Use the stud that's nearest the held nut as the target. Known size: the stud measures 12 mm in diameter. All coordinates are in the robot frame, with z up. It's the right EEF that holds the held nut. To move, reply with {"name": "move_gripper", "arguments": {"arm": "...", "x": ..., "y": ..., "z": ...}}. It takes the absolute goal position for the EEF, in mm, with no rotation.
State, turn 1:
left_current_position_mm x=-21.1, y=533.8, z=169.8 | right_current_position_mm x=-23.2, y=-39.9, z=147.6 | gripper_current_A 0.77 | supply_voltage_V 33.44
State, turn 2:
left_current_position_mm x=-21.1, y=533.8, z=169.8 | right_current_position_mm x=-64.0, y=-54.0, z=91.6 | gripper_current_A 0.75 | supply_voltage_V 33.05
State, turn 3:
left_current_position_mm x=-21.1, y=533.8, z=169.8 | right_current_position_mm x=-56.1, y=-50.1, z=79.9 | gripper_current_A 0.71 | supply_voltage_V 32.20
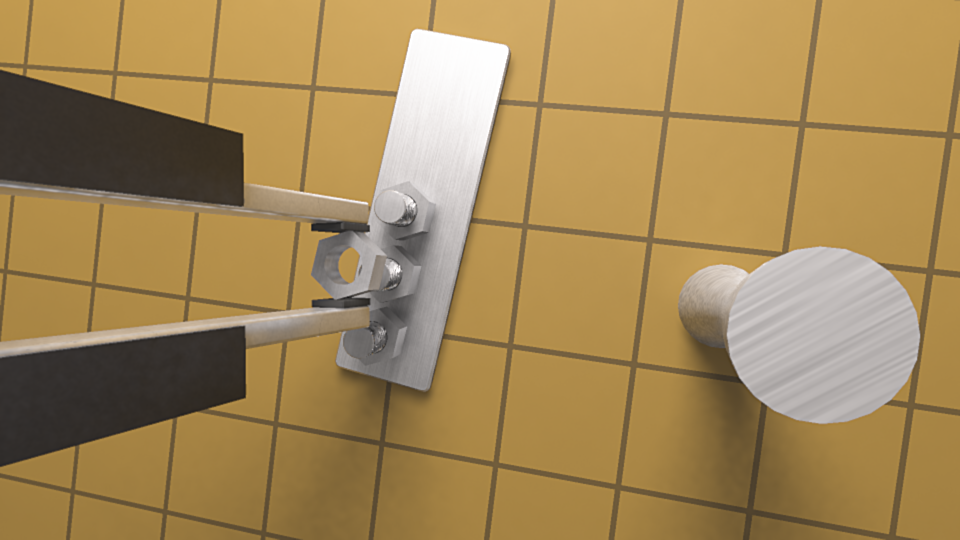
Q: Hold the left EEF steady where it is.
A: {"name": "move_gripper", "arguments": {"arm": "left", "x": -21.1, "y": 533.8, "z": 169.8}}
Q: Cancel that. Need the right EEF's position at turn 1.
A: x=-23.2, y=-39.9, z=147.6
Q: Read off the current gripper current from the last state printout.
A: 0.71 A
